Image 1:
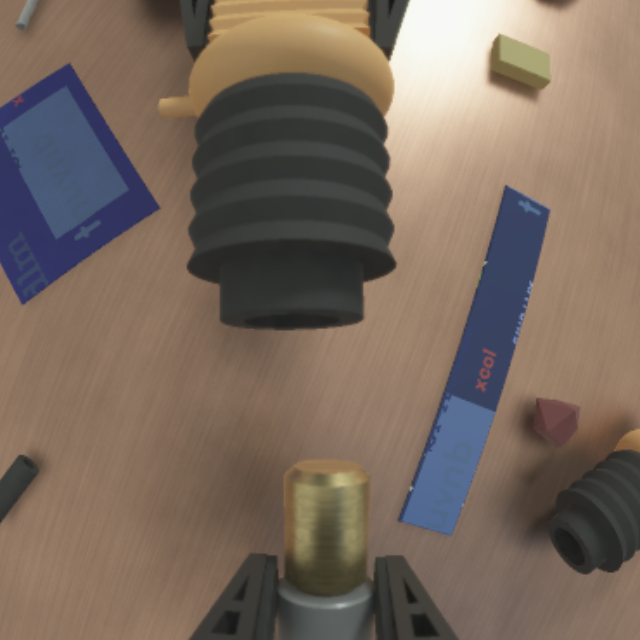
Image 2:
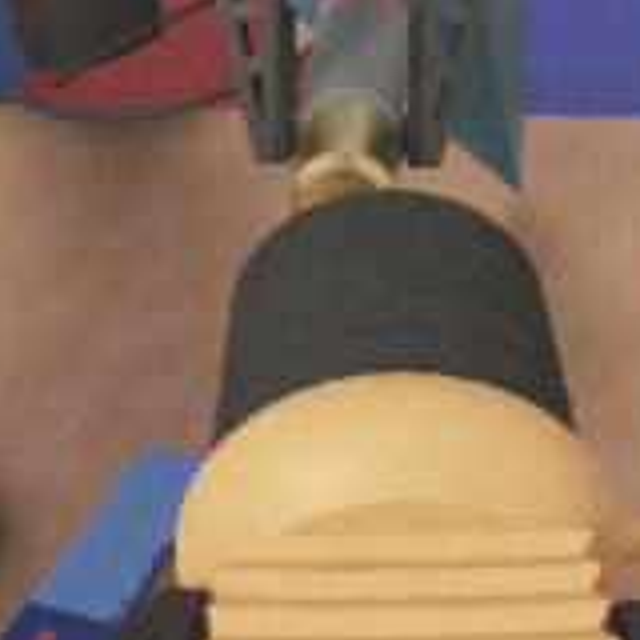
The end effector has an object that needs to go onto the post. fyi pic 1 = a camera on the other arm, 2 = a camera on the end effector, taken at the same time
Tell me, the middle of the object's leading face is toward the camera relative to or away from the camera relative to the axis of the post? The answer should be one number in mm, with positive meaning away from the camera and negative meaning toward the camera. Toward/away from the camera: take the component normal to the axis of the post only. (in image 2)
-3

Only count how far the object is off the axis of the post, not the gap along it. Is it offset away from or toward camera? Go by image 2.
Toward

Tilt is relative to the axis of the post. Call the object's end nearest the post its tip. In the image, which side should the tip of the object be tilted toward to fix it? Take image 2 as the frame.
Right

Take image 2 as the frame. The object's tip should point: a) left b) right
b

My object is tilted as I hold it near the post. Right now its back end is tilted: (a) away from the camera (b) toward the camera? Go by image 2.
a

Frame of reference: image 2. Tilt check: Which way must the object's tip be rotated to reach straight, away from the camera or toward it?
The tip must be rotated 4° away from the camera.
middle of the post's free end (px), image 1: [327, 465]
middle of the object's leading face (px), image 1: [292, 321]
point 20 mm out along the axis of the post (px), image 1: [329, 365]
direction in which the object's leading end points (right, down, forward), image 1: [0.02, 1.00, -0.09]
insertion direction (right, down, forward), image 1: [-0.01, 1.00, -0.02]
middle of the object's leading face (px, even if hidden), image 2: [386, 283]
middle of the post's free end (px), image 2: [342, 206]
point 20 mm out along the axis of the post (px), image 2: [336, 267]
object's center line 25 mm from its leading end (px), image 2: [391, 400]
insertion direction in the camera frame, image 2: [-0.03, -0.37, 0.93]
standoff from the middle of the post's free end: 28 mm
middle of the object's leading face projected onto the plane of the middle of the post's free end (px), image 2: [388, 194]
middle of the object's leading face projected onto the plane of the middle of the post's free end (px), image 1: [290, 467]

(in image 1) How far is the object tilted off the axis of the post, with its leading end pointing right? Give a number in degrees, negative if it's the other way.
2
